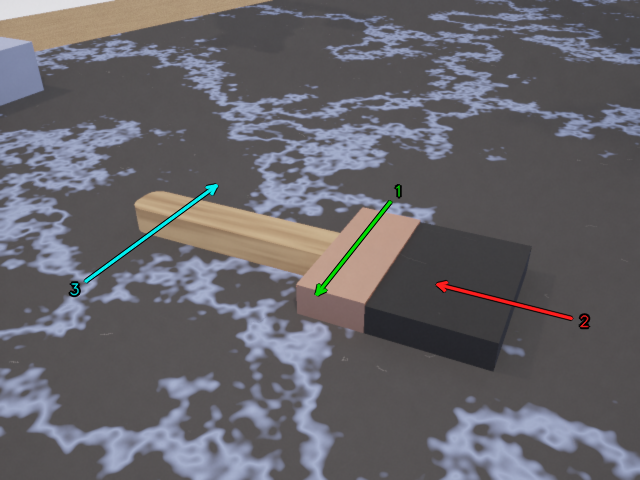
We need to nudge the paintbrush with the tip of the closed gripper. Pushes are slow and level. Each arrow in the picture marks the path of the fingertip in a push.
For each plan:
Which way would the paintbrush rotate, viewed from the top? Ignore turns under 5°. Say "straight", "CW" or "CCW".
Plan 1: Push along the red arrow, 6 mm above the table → straight
